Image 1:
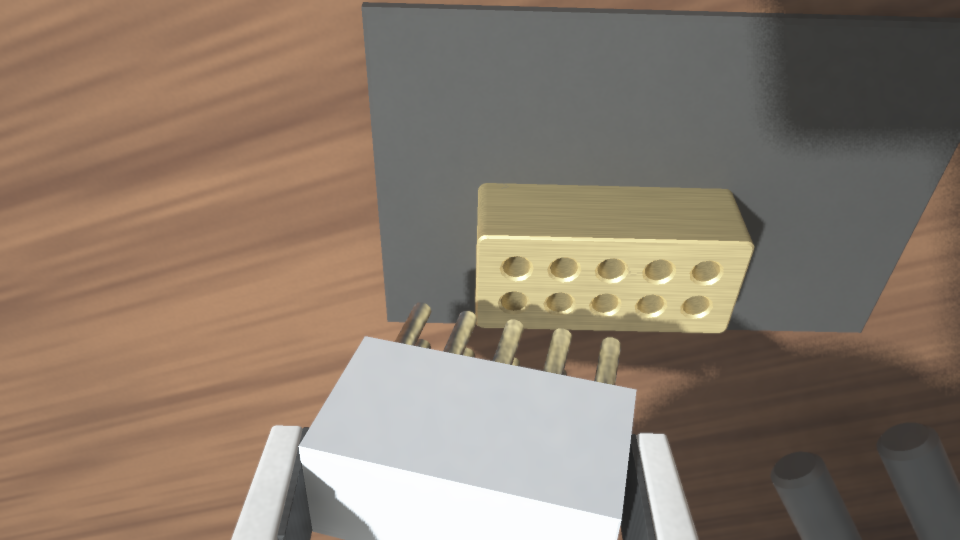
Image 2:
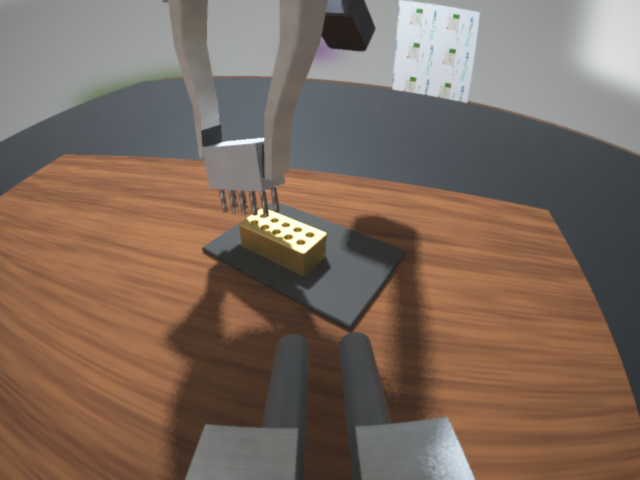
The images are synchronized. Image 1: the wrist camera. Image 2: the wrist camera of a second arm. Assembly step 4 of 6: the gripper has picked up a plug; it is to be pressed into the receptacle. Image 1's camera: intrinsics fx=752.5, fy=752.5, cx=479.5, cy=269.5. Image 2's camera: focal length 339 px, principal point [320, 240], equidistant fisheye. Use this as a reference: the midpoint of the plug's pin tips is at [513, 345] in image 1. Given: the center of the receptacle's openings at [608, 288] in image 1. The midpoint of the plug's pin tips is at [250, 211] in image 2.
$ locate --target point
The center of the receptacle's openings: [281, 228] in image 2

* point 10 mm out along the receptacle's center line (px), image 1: [615, 330]
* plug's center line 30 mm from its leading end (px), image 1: [467, 481]
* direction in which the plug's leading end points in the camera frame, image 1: [0.24, -0.54, 0.81]
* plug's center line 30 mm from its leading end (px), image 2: [240, 156]
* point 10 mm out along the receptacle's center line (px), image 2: [280, 212]
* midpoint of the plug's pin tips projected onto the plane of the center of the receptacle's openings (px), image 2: [251, 223]
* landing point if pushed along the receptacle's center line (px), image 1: [511, 312]
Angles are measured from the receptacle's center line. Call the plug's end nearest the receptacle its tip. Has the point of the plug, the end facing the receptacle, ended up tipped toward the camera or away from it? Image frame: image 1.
Away from it
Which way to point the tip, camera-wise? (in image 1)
Toward the camera.
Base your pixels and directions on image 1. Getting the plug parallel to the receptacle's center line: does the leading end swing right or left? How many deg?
left, 12°
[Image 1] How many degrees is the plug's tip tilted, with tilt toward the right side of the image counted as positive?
12°
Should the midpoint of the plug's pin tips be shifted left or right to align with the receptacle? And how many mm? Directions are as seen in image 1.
right, 17.1 mm
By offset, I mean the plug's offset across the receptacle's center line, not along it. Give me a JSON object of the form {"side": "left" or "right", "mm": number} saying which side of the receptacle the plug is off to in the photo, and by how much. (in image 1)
{"side": "left", "mm": 17.1}
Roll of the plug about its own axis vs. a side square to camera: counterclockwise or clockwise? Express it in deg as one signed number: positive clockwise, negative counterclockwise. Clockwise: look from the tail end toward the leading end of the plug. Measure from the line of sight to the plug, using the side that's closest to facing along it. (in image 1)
-11
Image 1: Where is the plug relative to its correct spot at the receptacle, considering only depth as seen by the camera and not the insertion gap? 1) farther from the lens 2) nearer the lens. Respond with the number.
1
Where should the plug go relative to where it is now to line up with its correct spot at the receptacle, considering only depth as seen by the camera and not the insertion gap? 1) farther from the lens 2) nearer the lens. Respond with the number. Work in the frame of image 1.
2
